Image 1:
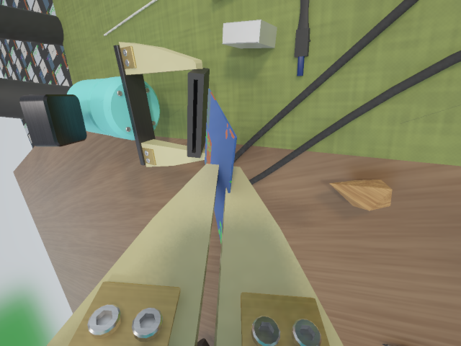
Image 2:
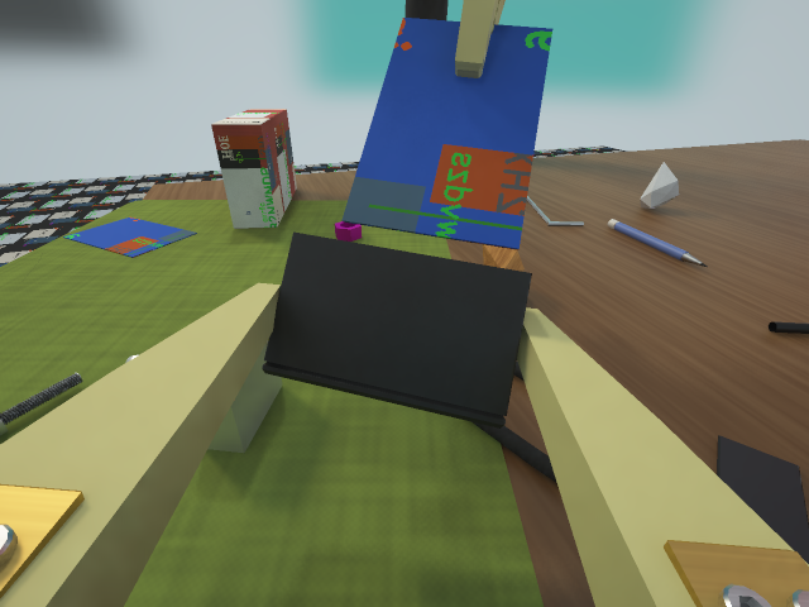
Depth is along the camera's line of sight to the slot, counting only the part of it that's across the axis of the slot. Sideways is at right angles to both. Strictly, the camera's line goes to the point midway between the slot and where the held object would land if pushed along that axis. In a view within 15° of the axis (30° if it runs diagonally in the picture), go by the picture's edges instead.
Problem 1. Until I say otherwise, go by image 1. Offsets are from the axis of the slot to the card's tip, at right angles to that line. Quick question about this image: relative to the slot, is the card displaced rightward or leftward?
It's displaced rightward.
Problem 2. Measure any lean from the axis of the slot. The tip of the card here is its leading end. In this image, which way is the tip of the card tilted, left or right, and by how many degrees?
Left, 11.3 degrees
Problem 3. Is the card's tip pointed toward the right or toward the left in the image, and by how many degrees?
Toward the left, 11.3°
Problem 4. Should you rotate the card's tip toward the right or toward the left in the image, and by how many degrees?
Toward the right, 11.3°
